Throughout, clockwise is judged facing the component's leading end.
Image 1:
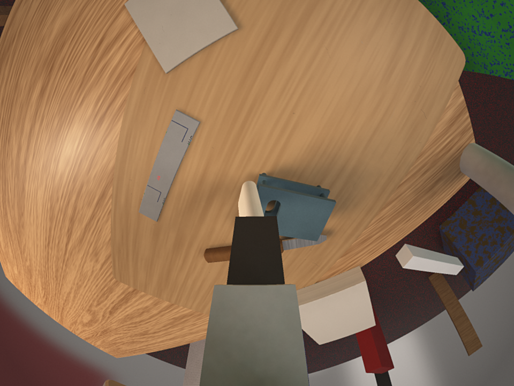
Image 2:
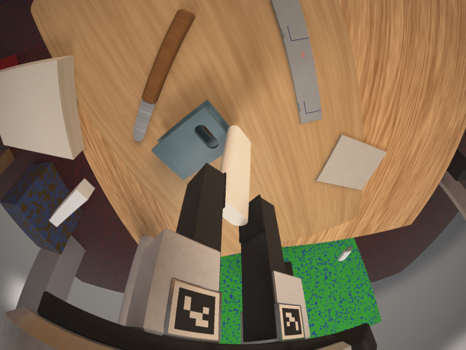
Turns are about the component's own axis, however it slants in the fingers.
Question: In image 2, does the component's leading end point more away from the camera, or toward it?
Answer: away
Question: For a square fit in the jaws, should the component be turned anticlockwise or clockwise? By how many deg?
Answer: clockwise, 15 deg
